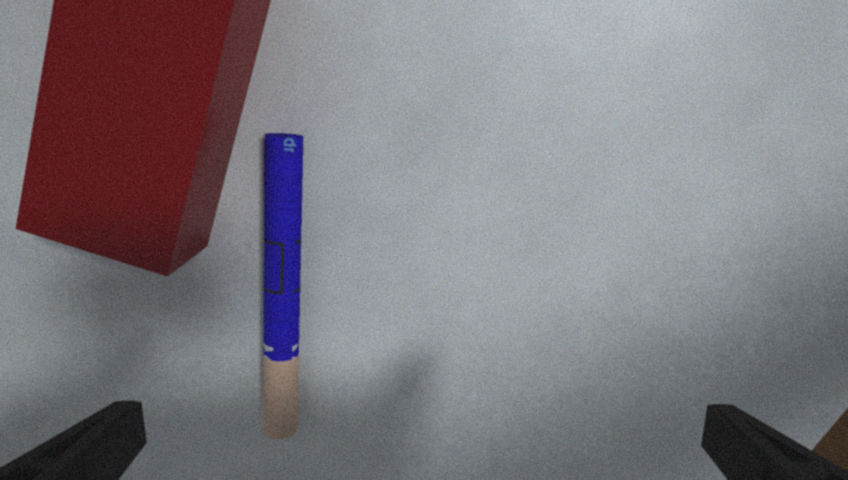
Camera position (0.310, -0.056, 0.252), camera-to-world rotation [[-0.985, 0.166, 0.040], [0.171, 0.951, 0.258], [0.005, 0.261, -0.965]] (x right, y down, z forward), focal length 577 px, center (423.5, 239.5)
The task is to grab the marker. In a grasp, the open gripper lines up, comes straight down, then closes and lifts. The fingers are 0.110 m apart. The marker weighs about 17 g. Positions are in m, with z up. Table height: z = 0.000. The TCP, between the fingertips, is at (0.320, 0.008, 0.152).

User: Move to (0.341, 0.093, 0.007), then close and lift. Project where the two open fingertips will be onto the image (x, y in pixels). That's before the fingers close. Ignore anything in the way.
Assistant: (295, 412) and (525, 414)

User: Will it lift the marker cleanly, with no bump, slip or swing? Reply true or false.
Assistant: false

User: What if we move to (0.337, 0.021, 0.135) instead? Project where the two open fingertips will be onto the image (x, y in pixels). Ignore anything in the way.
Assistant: (122, 442) and (597, 444)

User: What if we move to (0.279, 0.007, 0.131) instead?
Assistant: (357, 340) and (837, 343)

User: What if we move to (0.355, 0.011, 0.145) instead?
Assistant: (7, 441) and (525, 444)
